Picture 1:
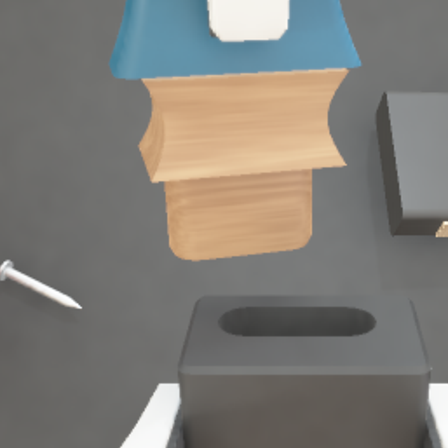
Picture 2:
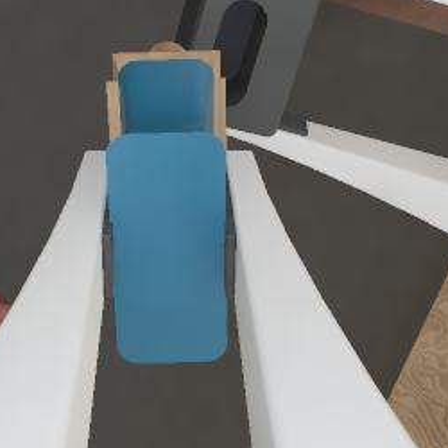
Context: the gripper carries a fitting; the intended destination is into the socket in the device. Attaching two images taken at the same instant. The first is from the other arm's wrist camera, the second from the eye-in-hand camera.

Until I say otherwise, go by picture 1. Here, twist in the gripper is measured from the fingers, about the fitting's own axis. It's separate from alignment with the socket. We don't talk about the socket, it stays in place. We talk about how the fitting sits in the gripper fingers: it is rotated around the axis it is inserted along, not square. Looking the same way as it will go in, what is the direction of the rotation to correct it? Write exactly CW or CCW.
CW

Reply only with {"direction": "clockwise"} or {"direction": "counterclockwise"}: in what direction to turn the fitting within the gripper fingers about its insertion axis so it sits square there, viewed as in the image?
{"direction": "clockwise"}

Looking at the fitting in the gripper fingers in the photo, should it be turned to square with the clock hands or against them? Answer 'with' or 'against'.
with

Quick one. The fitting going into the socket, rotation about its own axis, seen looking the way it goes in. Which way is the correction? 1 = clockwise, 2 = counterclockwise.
1

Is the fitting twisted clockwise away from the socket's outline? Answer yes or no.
No

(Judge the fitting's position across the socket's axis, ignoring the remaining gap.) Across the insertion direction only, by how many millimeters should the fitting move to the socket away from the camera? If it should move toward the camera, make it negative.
-14.8 mm

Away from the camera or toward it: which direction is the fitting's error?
Away from the camera.

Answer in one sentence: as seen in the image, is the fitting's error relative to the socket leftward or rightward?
Its error is leftward.

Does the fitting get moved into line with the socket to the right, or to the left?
right

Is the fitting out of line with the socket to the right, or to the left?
left
